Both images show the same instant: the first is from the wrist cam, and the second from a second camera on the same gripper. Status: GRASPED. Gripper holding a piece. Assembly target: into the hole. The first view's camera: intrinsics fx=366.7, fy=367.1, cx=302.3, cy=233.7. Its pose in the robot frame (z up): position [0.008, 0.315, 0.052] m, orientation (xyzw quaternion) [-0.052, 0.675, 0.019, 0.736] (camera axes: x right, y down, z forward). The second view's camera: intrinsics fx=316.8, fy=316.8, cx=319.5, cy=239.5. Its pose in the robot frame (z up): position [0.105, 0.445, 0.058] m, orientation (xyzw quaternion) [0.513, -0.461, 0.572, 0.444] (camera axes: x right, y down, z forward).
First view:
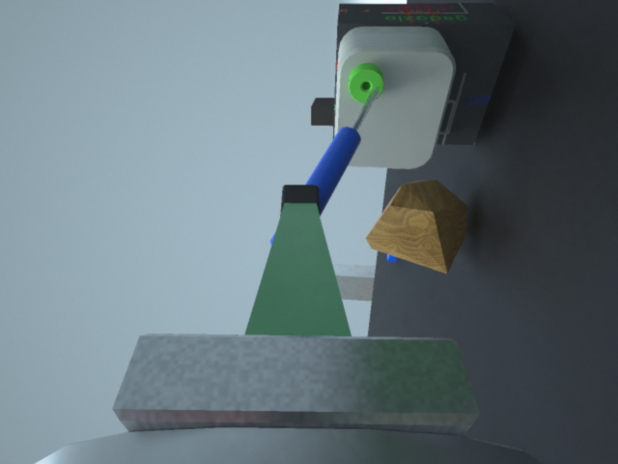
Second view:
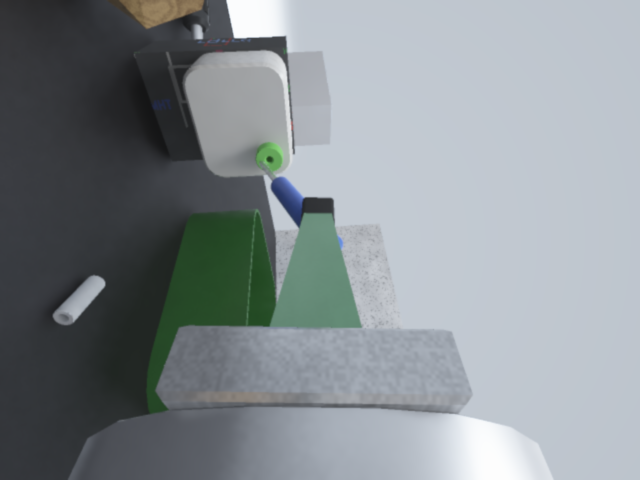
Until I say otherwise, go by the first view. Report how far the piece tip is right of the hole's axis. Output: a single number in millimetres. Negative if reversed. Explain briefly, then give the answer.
Tip at (378, 86), hole at (366, 86)
Gap along the axis ≈ 0.2 mm
Pushed straight in, it lands at (378, 86)
Its miss has a component of 12.2 px right
Scale that way ≈ 2.17 px/mm
Offset = 12.2 / 2.17 = 5.6 mm
=> 5.6

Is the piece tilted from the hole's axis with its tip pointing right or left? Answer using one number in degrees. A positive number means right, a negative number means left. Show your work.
Tip at (378, 86)
50 mm back along its center line: (341, 150)
If it were straight, that would be at (385, 142)
The difference has a component of 44.6 px left
At about 2.63 px/mm, that's 44.6 / 2.63 = 17.0 mm
Its tail end leans asin(17.0 / 50) = 20° that way, so its tip points right
=> 20

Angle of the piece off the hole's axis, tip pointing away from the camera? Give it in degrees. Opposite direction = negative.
-3
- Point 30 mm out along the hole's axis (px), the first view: (368, 116)
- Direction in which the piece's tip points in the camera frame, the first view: [0.41, -0.72, 0.56]
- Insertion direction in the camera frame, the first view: [0.09, -0.70, 0.71]
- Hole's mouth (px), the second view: (269, 160)
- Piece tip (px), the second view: (259, 161)
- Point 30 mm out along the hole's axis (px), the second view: (267, 185)
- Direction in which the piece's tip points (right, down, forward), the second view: [-0.40, -0.50, 0.77]
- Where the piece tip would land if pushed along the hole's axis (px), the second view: (259, 160)

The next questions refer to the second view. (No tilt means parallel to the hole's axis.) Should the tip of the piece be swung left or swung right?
It should be swung right.

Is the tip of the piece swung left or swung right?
It's swung left.

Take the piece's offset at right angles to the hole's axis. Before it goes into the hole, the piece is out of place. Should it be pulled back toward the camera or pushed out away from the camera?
Pulled back
